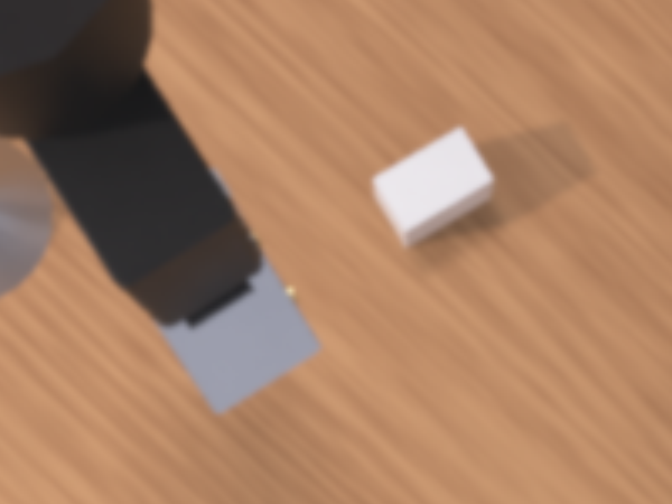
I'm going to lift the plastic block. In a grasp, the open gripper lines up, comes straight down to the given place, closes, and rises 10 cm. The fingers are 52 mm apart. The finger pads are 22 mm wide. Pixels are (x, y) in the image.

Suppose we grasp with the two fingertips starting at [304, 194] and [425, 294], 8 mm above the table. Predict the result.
It slips out as the fingers close.
